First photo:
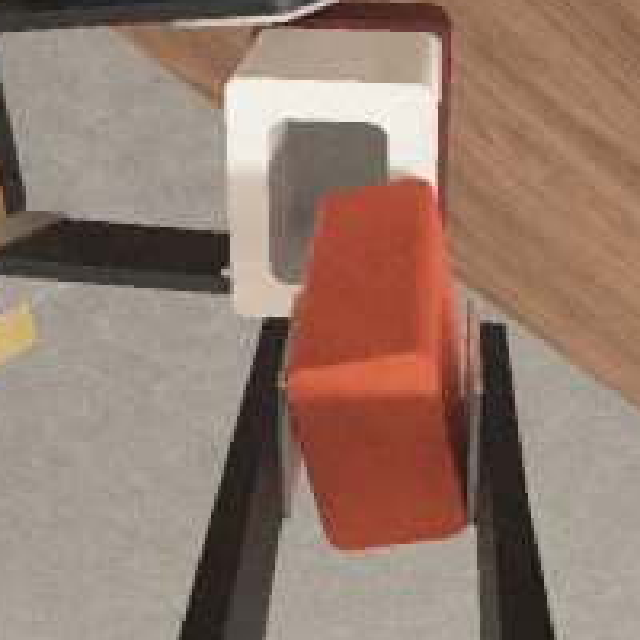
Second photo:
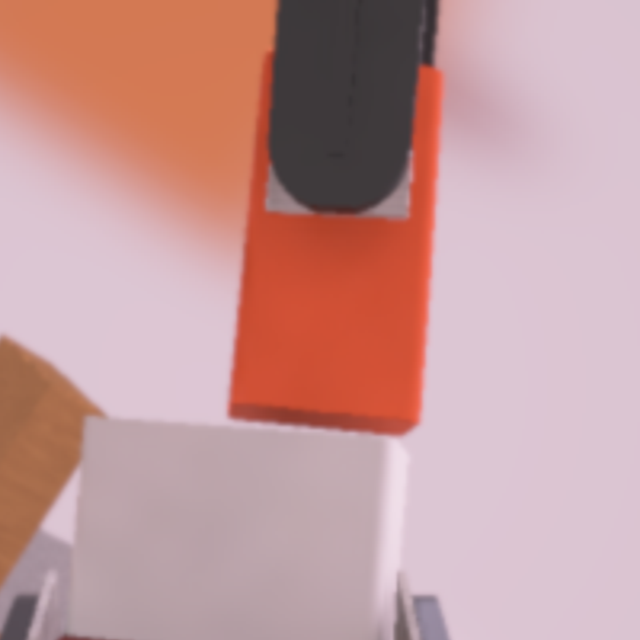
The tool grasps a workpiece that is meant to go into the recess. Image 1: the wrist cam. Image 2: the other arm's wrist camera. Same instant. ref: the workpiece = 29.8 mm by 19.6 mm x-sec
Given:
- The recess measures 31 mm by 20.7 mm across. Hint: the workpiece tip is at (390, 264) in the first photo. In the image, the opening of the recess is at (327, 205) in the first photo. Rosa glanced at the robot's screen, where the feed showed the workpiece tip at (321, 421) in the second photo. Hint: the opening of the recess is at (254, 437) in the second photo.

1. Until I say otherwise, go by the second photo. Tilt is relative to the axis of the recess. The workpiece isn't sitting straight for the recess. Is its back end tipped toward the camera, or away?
Away
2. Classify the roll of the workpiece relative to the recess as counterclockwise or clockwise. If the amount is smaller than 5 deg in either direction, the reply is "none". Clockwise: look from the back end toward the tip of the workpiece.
counterclockwise
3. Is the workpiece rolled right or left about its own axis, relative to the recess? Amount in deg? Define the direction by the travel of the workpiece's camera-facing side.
right, 12 deg
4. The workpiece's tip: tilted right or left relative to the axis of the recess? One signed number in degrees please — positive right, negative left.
-1
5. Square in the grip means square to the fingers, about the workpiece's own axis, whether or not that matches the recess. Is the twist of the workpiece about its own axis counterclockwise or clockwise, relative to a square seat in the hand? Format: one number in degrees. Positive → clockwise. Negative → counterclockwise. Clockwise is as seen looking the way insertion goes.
-12
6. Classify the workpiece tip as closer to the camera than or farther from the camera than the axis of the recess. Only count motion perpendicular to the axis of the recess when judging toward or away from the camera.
farther
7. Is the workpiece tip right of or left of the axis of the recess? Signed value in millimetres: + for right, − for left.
10
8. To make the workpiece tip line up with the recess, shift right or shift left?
left
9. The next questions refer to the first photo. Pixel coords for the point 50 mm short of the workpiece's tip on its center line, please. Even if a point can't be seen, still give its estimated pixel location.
(380, 423)
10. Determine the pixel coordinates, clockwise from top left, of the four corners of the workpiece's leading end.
(315, 194), (430, 174), (463, 330), (352, 348)
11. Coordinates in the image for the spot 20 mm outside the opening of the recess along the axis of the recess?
(312, 256)
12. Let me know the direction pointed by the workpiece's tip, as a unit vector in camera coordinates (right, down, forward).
[0.01, -0.34, 0.94]
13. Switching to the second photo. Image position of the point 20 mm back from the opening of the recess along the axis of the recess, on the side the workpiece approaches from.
(265, 307)
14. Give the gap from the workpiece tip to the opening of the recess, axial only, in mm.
4 mm
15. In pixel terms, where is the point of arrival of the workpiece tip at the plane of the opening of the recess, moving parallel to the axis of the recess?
(318, 446)
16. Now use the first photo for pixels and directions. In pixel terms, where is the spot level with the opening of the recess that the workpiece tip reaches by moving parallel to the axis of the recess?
(392, 253)
